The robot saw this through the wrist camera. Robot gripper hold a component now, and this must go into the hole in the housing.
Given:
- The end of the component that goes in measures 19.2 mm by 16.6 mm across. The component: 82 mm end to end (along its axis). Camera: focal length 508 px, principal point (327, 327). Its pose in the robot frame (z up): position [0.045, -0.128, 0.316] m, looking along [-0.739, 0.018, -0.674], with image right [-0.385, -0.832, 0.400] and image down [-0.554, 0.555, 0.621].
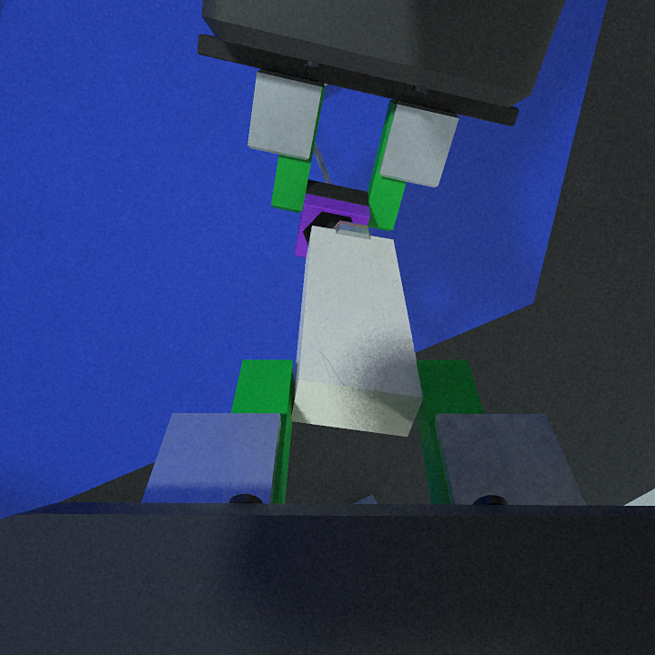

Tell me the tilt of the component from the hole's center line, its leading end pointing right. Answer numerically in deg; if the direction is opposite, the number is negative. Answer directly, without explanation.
-1
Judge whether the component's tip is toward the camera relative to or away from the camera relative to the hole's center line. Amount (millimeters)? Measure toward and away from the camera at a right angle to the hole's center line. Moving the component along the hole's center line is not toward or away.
1.4 mm toward
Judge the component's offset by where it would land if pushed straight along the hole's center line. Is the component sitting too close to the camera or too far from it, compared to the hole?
Too close
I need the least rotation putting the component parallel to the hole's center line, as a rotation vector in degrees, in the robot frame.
[-1, 0, 0]
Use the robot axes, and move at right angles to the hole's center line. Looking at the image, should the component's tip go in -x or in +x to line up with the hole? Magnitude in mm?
1.1 mm +x
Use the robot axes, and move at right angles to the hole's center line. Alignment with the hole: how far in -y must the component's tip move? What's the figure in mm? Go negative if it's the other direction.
-5.7
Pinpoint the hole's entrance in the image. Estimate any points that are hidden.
(331, 237)
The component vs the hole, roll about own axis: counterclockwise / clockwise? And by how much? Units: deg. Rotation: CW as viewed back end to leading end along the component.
1° counterclockwise
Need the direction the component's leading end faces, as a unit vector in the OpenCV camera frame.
[0.01, -0.60, 0.80]
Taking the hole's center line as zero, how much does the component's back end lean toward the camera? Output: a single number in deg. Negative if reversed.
0
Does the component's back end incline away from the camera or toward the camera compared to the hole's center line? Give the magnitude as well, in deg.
0°
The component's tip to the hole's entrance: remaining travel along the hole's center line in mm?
3.6 mm
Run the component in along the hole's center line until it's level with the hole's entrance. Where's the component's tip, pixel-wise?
(348, 233)
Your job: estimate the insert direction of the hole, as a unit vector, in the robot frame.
[-0.27, -0.34, -0.90]
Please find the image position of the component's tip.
(348, 238)
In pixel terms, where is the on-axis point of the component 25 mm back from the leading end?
(350, 275)
